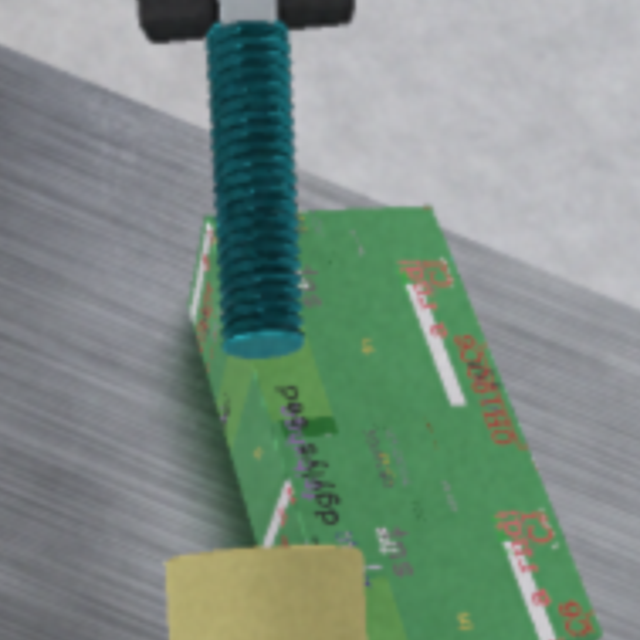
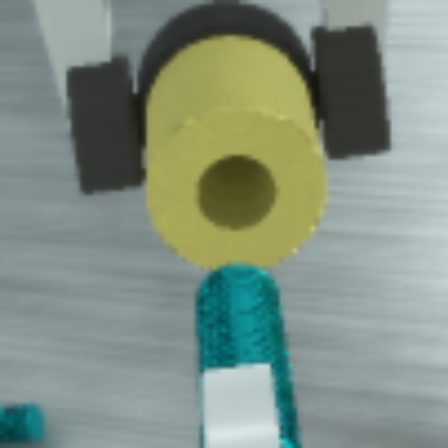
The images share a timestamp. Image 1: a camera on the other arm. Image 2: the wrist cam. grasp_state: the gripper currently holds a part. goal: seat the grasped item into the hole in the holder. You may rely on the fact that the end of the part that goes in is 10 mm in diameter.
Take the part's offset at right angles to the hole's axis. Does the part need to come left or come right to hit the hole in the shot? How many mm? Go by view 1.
Left, 1 mm

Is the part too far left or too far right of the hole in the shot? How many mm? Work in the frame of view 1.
Right, 1 mm

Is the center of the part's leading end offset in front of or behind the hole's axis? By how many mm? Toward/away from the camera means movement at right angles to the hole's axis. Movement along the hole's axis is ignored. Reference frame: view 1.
2 mm behind

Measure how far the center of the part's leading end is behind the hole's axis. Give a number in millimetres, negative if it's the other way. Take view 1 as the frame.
+2

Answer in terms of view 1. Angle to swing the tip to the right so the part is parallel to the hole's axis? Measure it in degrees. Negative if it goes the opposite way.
0.0
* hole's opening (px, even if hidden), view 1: (263, 556)
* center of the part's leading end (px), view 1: (263, 348)
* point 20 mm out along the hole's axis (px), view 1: (254, 381)
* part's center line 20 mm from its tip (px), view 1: (254, 171)
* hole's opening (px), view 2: (236, 193)
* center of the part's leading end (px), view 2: (237, 299)
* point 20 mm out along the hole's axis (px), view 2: (243, 266)
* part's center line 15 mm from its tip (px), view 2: (243, 367)
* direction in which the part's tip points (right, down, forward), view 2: [-0.02, -0.57, 0.82]
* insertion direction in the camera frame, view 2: [-0.02, -0.57, 0.82]
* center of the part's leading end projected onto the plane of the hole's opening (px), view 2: (228, 209)
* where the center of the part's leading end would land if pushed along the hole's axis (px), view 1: (273, 556)
